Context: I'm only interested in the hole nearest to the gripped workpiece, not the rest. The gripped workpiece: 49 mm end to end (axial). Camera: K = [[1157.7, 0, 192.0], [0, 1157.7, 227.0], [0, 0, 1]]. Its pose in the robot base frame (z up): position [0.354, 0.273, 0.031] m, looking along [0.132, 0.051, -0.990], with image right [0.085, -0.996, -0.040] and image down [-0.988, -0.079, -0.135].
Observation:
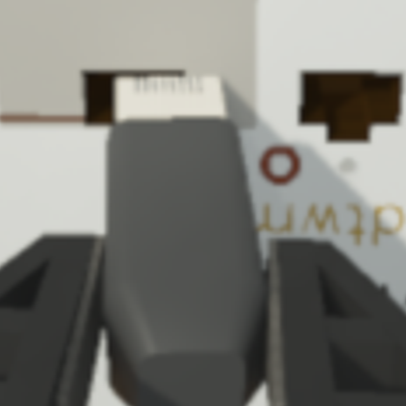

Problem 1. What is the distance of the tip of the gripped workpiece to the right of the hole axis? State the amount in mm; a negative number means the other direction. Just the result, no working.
4

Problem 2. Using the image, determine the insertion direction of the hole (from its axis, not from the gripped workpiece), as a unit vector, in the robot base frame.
[0.62, 0.04, -0.79]

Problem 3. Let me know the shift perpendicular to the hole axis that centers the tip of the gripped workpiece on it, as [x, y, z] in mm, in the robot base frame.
[-0.2, 3.9, 0.0]

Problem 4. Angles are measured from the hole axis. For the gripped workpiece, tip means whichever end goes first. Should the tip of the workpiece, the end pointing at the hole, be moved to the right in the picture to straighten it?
Yes

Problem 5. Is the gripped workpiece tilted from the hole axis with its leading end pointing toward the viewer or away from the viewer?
Toward

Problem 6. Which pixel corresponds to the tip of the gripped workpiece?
(167, 102)

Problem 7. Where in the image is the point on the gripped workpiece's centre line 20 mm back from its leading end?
(175, 194)

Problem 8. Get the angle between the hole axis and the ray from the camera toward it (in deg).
25

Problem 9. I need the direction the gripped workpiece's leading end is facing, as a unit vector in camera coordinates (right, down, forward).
[-0.06, -0.56, 0.83]

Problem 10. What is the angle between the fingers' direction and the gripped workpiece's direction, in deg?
9

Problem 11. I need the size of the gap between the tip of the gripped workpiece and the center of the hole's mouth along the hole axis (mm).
1

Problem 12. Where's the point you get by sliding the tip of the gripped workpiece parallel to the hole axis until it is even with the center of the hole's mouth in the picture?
(168, 99)

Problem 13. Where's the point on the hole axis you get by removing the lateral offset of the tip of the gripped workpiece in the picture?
(133, 101)
